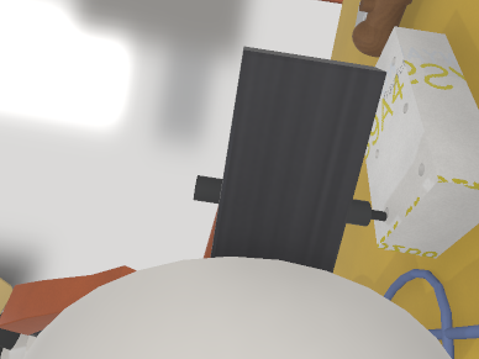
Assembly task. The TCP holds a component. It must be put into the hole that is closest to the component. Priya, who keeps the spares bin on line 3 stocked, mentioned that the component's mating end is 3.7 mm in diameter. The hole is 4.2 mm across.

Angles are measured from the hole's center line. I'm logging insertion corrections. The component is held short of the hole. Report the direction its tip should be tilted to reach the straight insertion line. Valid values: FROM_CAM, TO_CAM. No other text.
TO_CAM

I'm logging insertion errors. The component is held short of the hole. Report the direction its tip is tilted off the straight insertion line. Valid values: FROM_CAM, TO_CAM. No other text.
FROM_CAM

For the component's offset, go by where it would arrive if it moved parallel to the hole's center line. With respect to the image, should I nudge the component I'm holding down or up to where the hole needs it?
up
